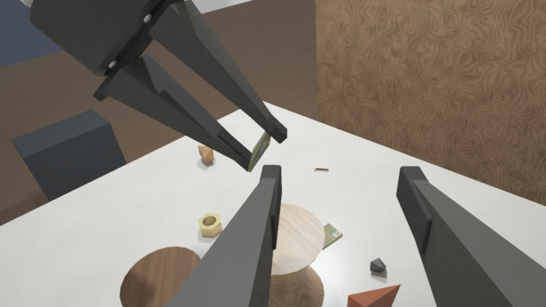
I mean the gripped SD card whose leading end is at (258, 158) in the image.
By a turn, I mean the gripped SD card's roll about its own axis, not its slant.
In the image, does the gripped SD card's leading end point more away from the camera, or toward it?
Toward

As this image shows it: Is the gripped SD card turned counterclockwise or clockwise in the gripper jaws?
Counterclockwise

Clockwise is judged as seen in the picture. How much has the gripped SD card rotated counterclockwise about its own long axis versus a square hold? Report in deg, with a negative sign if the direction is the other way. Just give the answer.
13

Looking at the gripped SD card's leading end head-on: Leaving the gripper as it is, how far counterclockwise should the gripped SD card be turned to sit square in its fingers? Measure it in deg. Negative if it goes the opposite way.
-13
